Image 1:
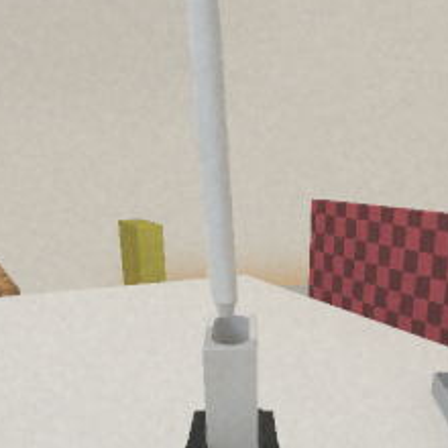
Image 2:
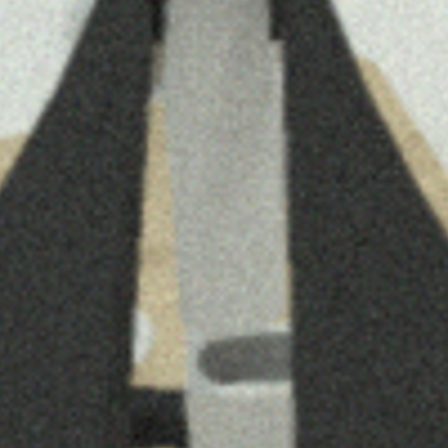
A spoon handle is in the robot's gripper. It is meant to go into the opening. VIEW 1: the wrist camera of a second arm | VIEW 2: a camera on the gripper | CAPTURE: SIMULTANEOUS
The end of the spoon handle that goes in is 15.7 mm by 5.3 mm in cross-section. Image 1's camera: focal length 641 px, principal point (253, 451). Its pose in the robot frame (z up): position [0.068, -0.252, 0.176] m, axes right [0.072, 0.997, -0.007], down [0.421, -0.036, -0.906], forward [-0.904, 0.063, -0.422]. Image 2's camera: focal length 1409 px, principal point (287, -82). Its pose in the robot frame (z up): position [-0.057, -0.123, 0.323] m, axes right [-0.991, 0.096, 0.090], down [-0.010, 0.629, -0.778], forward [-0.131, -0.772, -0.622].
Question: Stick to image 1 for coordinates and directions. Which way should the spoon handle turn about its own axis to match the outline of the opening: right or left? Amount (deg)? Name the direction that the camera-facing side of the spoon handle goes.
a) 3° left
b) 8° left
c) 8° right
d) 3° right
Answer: b
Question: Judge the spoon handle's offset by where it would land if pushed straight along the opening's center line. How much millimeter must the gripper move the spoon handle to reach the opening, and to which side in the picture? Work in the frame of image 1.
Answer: 1.5 mm to the right
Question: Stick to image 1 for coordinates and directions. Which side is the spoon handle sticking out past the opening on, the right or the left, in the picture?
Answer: left
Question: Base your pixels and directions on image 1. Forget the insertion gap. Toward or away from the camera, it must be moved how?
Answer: Away from the camera
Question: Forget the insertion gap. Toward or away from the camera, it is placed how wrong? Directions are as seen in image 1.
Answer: Too much toward the camera
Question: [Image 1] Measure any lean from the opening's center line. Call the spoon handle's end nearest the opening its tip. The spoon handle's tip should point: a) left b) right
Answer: a
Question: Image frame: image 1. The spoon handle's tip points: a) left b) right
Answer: b
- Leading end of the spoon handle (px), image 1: (224, 310)
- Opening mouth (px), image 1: (231, 329)
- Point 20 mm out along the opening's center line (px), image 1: (229, 243)
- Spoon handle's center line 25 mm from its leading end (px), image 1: (215, 193)
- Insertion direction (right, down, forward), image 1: [0.01, 0.85, 0.53]
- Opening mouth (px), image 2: (260, 357)
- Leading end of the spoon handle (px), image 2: (233, 328)
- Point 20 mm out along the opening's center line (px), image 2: (253, 276)
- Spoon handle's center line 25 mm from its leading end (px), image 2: (229, 215)
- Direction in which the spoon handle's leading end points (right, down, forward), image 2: [0.00, 0.80, 0.59]
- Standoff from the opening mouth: 5.9 mm
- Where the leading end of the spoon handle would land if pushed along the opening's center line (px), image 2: (236, 351)
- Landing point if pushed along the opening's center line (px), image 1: (225, 335)
